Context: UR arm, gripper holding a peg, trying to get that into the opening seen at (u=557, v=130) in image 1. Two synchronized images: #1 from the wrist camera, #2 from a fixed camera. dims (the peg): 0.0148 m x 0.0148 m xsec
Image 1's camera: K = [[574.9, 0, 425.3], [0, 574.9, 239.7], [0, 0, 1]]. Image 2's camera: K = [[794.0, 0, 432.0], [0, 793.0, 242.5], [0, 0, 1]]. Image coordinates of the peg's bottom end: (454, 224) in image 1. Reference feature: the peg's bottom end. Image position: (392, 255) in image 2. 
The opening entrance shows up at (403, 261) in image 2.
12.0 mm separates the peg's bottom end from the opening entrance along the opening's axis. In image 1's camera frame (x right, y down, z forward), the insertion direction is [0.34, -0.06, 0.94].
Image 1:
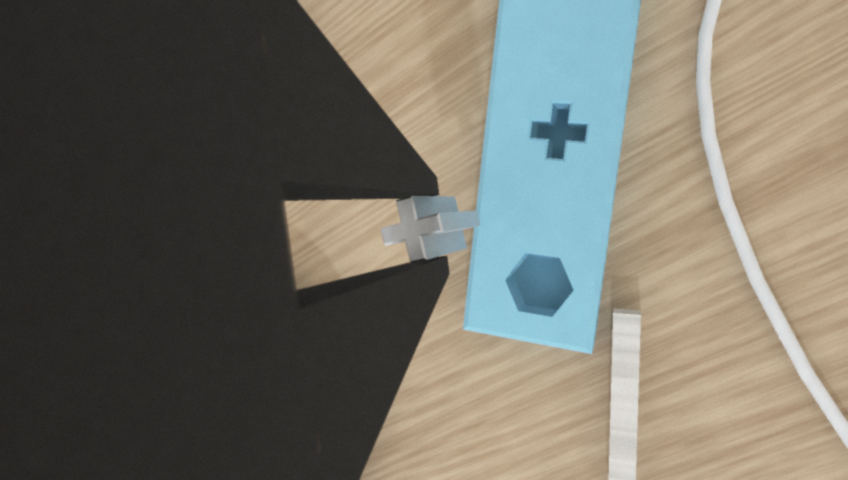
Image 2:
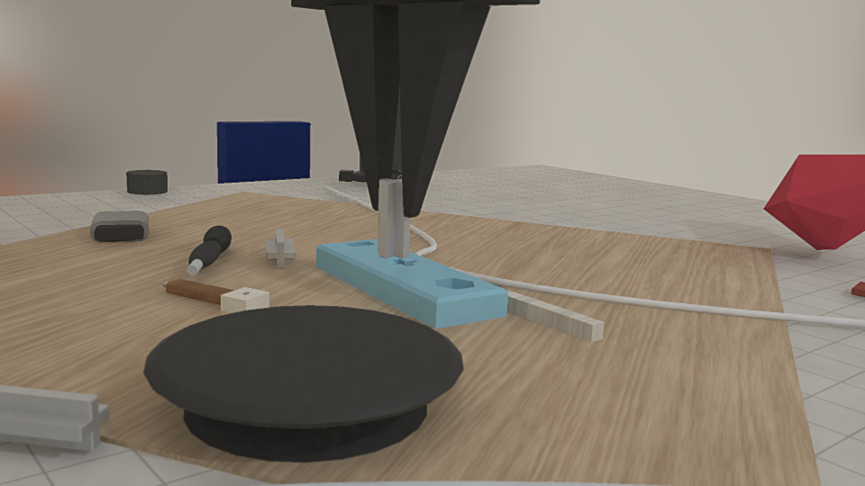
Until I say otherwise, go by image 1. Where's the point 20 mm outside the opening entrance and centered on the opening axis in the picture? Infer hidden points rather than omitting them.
(547, 121)
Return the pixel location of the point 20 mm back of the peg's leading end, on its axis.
(430, 227)
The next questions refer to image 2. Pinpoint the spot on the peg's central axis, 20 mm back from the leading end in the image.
(394, 211)
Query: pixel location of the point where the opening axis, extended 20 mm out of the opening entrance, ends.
(404, 222)
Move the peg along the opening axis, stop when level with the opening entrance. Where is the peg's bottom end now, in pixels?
(392, 281)
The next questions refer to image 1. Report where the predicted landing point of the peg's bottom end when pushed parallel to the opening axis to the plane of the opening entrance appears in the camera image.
(466, 222)
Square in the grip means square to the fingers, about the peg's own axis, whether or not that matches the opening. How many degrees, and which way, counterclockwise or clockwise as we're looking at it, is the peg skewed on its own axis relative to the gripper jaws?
6.0 degrees counterclockwise
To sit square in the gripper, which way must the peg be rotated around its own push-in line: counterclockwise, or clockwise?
It must be rotated clockwise, by 6.0 degrees.
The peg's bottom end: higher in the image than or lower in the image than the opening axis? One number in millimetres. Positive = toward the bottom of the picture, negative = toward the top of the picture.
26.1
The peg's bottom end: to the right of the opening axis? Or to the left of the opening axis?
left
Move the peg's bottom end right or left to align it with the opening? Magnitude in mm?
26.6 mm right
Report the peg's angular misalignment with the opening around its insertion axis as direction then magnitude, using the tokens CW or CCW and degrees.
CCW 20.1
